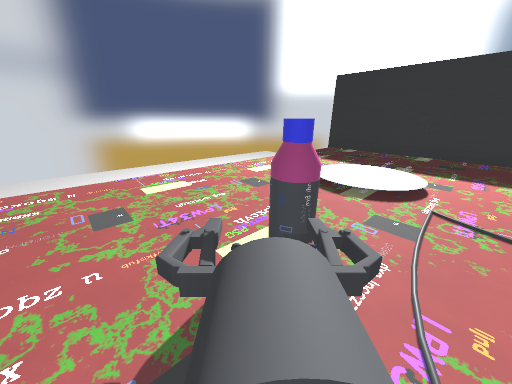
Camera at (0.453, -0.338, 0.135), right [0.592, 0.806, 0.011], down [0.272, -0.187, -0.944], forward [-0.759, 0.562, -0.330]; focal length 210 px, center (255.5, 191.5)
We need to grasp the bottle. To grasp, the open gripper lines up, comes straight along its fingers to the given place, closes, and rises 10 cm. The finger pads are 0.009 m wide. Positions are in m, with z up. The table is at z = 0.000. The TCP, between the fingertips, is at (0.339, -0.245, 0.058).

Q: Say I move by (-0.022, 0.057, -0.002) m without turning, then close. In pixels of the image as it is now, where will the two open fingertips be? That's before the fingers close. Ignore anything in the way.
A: (262, 201) and (327, 201)

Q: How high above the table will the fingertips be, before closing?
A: 0.056 m

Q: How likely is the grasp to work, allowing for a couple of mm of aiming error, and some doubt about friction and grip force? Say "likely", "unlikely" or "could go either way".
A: likely

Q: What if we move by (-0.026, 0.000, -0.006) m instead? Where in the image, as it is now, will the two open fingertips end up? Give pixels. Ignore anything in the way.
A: (208, 217) and (283, 217)

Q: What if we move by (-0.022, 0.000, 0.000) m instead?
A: (210, 213) and (287, 213)

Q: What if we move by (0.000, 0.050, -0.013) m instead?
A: (270, 221) and (341, 221)

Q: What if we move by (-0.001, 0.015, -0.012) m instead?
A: (238, 231) and (316, 231)
